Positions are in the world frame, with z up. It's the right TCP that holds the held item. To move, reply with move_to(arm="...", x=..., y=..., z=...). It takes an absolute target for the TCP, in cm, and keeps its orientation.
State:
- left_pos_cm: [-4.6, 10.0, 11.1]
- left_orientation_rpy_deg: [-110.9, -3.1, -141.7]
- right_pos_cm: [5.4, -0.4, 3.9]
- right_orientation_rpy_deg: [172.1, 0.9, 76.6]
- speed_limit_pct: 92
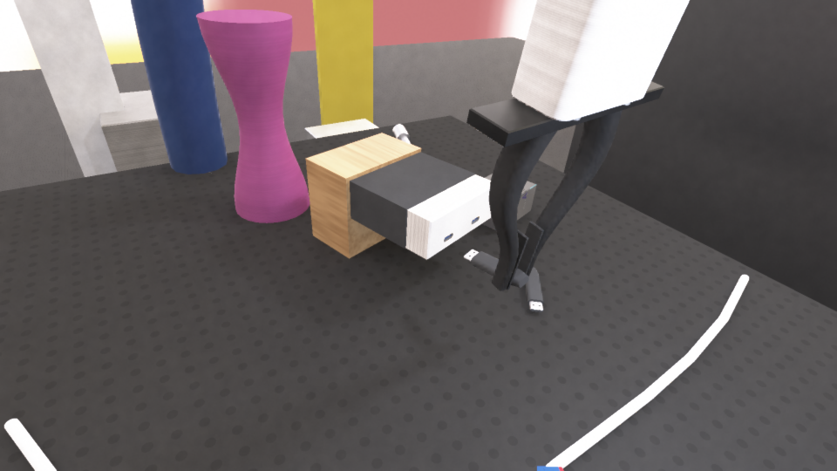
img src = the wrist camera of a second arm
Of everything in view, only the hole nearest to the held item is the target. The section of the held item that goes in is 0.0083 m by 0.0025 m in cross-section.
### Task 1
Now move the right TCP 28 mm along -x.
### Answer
move_to(arm="right", x=2.6, y=-0.4, z=3.9)
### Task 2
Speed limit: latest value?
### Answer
92%
